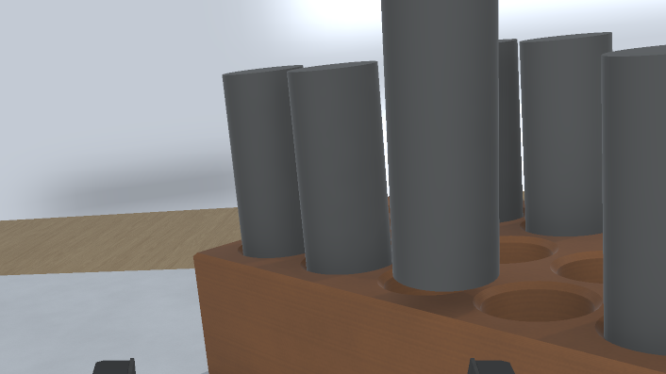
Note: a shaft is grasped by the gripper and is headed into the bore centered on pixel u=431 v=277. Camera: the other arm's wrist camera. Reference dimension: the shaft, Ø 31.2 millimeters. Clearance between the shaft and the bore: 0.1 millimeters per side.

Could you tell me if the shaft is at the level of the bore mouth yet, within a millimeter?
No
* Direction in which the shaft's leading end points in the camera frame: [0.09, 0.95, 0.29]
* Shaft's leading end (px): [445, 272]
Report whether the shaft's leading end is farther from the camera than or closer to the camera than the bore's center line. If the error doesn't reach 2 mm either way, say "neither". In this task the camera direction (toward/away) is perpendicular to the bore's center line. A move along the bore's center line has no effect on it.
Closer
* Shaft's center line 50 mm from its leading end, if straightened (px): [435, 106]
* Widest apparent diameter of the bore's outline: 98 px
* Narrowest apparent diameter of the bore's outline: 29 px
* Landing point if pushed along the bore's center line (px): [446, 297]
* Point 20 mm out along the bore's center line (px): [428, 218]
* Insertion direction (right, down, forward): [0.11, 0.96, 0.24]
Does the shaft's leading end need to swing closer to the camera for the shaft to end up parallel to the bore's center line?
Yes
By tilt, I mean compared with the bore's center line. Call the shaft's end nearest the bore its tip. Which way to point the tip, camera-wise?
Toward the camera.
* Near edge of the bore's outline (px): [432, 293]
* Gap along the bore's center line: 7.9 mm
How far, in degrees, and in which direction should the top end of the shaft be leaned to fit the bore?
2° to the left
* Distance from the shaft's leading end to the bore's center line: 20.6 mm
